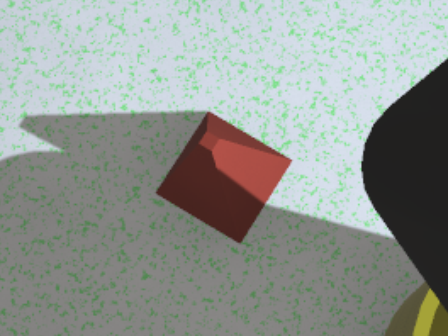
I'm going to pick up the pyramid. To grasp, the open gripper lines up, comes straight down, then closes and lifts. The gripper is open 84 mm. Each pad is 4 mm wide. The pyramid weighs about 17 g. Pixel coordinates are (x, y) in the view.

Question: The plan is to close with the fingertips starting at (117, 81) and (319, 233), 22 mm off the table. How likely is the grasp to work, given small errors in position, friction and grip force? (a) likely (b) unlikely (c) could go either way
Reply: a
